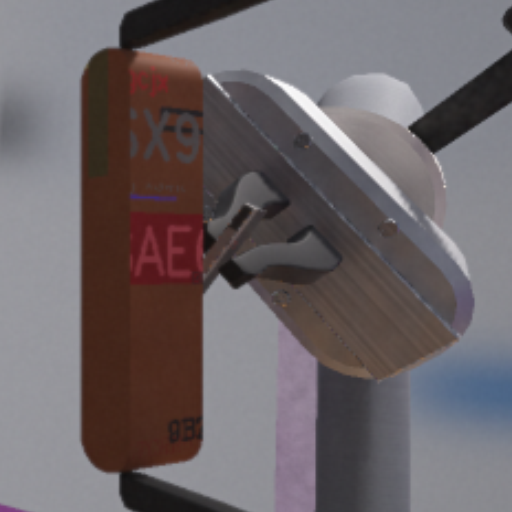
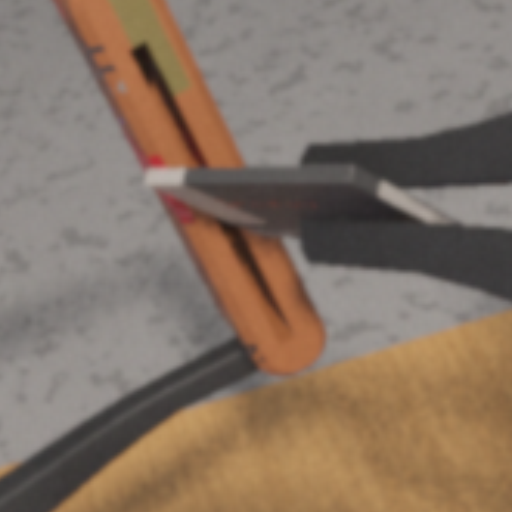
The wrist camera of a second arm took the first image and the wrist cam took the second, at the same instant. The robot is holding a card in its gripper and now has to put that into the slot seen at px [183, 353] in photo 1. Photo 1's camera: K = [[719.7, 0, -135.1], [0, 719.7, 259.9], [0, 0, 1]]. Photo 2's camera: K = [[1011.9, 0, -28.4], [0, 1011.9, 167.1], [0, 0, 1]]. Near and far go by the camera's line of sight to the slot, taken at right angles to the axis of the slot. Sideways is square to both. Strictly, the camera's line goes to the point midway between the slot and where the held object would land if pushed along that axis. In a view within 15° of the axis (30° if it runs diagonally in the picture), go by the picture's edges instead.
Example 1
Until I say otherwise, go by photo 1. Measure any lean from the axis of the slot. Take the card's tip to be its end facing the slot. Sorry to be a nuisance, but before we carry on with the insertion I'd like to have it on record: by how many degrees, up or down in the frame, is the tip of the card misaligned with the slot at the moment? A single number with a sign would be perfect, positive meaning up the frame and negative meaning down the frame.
-5°

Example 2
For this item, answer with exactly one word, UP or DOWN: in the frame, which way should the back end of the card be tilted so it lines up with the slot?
DOWN

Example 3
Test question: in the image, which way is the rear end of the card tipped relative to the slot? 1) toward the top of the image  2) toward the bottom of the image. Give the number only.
1

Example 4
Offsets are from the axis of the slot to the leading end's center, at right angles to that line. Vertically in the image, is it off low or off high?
High

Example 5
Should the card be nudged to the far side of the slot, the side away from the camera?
Yes

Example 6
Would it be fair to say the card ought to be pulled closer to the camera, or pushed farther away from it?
pushed

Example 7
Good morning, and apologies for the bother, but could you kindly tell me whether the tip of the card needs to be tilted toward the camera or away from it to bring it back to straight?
Away
